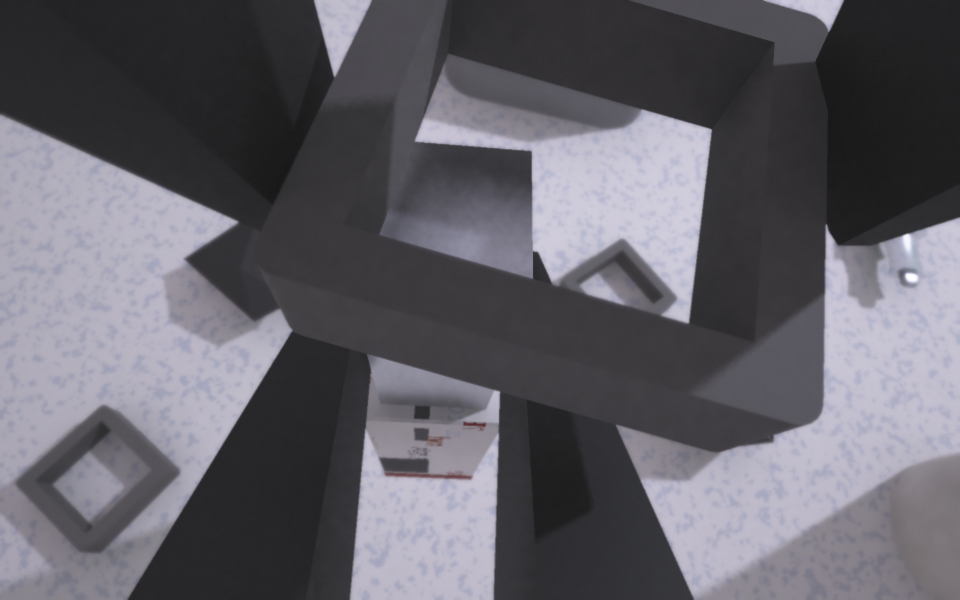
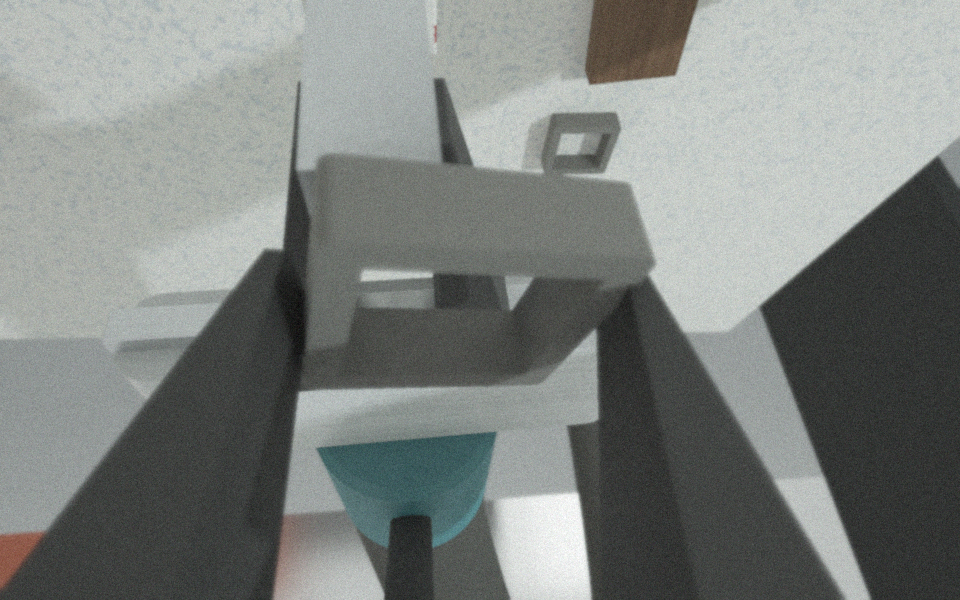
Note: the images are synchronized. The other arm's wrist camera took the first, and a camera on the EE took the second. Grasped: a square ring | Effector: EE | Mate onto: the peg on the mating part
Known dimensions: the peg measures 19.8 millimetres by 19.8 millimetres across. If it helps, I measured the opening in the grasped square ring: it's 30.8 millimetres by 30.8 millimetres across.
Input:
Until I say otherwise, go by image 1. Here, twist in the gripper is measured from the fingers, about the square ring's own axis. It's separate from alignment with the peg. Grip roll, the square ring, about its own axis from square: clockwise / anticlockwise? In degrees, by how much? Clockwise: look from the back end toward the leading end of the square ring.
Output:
Clockwise, 13 degrees

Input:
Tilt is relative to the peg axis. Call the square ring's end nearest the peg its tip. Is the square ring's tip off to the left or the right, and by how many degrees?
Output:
The left, 2°

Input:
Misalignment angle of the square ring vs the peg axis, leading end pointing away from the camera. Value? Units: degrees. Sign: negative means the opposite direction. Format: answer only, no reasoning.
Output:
0

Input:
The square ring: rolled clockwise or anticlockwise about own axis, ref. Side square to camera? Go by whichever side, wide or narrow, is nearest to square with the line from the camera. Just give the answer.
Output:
Anticlockwise

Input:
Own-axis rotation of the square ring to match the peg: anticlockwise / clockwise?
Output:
Anticlockwise

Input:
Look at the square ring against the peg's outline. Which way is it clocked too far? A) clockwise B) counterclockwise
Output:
A

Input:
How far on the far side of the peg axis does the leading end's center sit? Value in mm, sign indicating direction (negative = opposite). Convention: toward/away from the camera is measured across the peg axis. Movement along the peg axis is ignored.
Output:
-0.7

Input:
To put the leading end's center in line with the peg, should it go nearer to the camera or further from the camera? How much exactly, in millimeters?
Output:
Further, 0.7 mm
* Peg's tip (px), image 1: [446, 214]
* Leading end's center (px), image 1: [552, 203]
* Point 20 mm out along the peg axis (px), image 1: [455, 87]
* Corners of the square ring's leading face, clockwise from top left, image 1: [416, 9], [759, 107], [731, 458], [279, 329]
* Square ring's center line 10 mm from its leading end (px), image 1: [579, 140]
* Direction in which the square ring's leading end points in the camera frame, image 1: [-0.12, 0.39, 0.91]
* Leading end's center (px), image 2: [450, 259]
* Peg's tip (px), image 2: [376, 212]
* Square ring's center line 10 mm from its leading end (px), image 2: [458, 317]
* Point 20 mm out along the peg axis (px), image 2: [380, 329]
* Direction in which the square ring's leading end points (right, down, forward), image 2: [-0.14, -0.87, 0.48]
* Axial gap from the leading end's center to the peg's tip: 7.7 mm
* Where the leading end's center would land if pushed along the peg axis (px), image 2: [446, 218]
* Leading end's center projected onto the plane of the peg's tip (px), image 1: [539, 240]

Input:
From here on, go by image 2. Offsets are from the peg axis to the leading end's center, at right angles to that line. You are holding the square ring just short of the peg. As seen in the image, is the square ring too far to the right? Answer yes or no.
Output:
Yes

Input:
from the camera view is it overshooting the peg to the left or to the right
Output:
to the right
